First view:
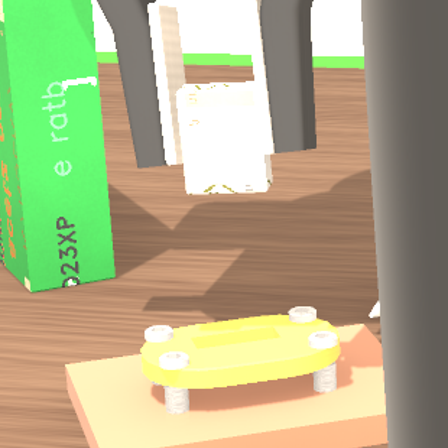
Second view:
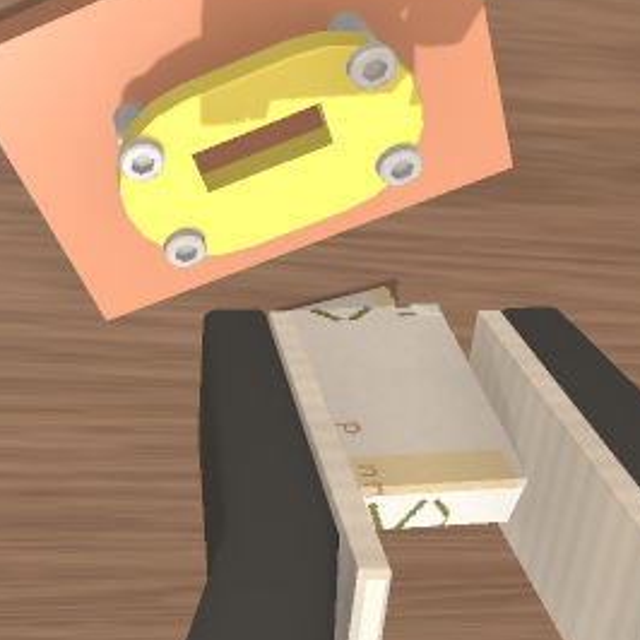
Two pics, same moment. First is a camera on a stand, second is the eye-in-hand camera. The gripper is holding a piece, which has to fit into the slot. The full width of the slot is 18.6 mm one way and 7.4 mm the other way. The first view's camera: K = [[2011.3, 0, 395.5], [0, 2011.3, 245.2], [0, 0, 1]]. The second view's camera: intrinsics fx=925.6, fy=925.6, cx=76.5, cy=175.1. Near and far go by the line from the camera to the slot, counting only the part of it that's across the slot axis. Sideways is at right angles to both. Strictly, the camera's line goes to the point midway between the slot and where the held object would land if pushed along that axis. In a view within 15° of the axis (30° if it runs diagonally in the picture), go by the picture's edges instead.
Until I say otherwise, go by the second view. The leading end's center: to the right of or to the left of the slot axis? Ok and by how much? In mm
1 mm right
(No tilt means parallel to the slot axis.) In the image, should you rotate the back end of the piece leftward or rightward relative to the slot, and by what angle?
Rightward, 2°
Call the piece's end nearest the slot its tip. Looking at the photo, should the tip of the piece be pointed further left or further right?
It should be pointed further left.
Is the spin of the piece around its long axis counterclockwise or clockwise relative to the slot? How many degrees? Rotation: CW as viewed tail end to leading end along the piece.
23 deg clockwise
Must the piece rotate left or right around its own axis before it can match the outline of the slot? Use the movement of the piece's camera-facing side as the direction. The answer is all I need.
left
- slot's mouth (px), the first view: (235, 337)
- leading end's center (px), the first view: (229, 189)
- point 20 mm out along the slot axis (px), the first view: (229, 250)
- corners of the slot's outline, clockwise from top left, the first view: (190, 337), (273, 326), (281, 337), (197, 348)
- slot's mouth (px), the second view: (262, 149)
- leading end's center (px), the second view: (349, 324)
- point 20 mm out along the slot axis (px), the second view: (305, 242)
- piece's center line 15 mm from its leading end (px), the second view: (396, 438)
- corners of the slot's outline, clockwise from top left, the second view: (191, 154), (320, 102), (333, 143), (208, 193)
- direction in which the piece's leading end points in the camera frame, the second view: [-0.06, -0.60, 0.80]
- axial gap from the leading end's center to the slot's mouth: 34 mm
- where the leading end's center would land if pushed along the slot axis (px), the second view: (269, 150)
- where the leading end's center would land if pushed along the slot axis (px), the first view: (239, 338)
